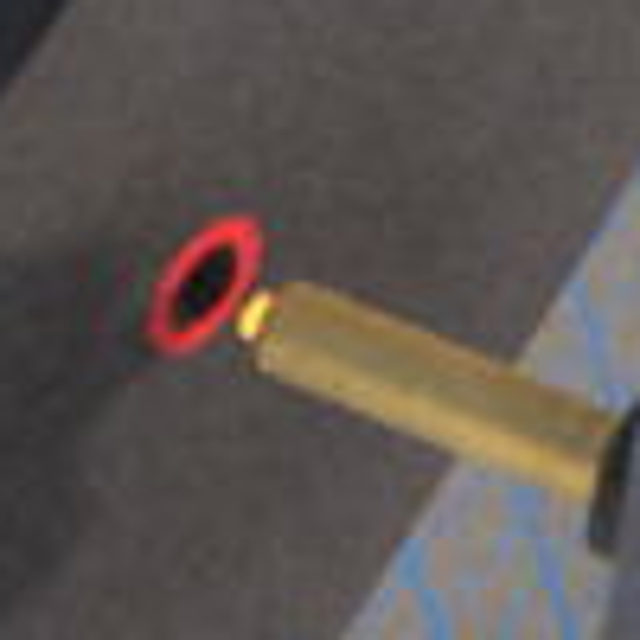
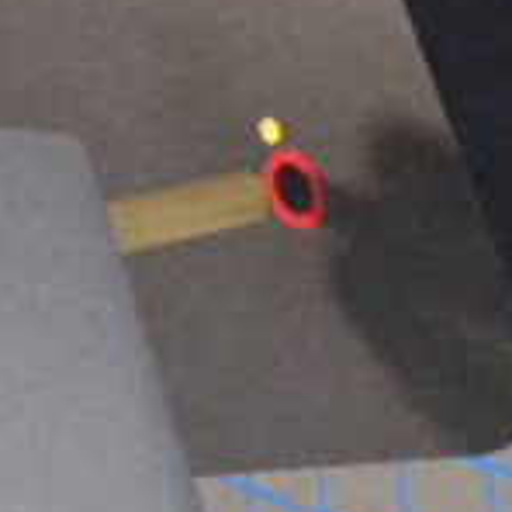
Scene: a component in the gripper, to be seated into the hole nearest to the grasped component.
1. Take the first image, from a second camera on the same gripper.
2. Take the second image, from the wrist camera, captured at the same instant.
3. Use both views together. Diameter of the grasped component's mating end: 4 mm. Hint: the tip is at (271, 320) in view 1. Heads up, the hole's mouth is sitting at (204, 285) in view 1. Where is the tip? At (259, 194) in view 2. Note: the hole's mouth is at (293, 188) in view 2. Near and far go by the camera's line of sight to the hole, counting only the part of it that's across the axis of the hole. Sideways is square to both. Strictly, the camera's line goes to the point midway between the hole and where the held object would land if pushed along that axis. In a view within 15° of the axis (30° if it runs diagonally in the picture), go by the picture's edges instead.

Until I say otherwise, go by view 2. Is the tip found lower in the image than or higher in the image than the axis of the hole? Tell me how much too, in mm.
0.6 mm higher
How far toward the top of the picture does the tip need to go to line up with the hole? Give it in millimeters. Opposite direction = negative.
-0.6
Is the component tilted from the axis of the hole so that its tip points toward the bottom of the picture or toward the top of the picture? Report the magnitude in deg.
7.4° down
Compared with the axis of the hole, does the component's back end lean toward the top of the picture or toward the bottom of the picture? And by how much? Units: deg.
7.4° up
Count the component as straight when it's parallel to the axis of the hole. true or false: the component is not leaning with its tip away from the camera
true
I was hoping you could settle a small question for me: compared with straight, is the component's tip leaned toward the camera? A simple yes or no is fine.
Yes
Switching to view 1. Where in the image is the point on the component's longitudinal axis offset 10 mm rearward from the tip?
(464, 401)
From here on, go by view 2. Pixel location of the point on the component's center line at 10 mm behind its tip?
(160, 217)
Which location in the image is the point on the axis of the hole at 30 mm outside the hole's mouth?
(28, 298)
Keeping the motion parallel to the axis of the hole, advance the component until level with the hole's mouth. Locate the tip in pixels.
(287, 183)
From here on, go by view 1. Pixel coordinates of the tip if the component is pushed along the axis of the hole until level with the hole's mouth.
(215, 279)
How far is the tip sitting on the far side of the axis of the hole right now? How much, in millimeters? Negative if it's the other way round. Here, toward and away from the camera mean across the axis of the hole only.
0.5
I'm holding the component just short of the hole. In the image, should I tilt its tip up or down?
Up
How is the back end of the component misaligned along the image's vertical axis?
Tilted up
